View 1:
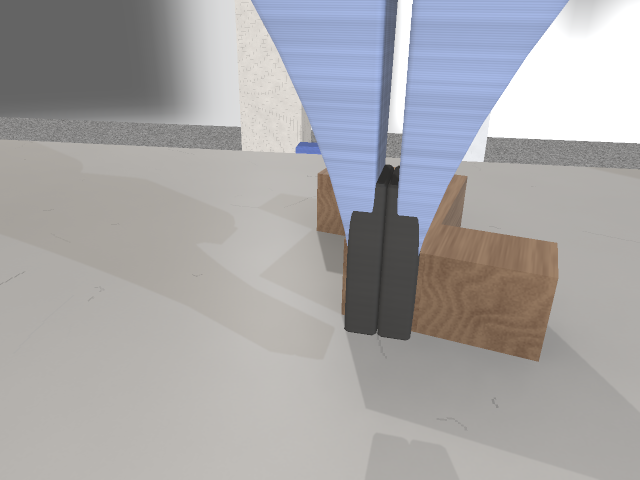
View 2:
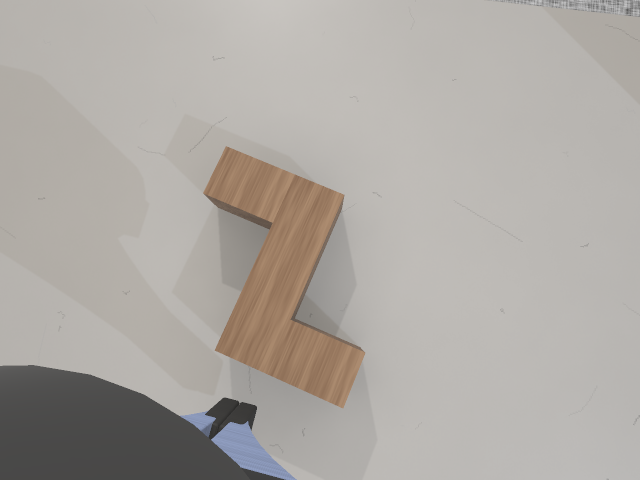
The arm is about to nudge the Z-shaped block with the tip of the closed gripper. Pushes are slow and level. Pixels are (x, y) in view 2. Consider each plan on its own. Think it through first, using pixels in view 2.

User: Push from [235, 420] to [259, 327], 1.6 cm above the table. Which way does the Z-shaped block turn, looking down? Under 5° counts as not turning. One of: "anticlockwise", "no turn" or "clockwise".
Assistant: Center of mass: [284, 272]
Looking along the push, its line passes 0.3 cm left of the center of mass.
That leaves almost no lever to turn it.
Answer: no turn

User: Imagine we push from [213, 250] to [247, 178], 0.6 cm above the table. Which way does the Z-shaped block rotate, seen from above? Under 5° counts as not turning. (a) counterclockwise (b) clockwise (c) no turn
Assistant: Center of mass: [284, 272]
Looking along the push, its line passes 3.4 cm left of the center of mass.
Pushing on the left turns it clockwise.
Answer: b

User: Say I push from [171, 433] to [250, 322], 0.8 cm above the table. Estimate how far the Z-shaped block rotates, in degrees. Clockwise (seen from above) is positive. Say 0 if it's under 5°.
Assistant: Center of mass: [284, 272]
The line of the push goes through the center of mass.
That leaves almost no lever to turn it.
Answer: 0
